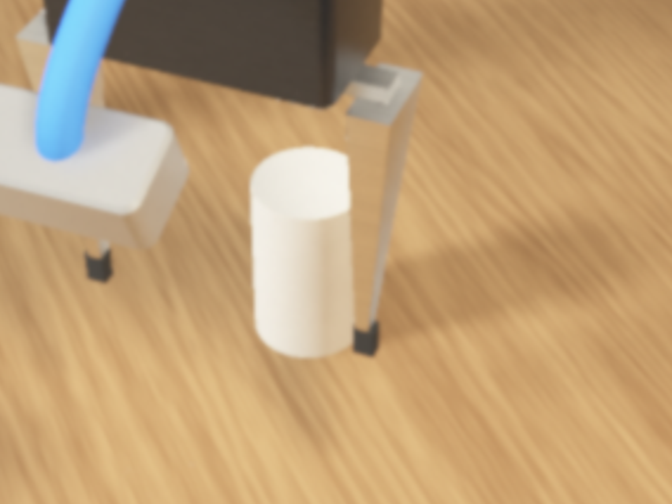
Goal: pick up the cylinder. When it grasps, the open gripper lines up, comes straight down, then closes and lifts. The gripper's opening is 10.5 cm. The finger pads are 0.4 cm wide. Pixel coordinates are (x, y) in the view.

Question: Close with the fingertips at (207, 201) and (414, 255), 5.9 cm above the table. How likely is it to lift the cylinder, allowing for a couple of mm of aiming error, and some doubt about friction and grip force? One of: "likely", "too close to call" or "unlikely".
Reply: likely
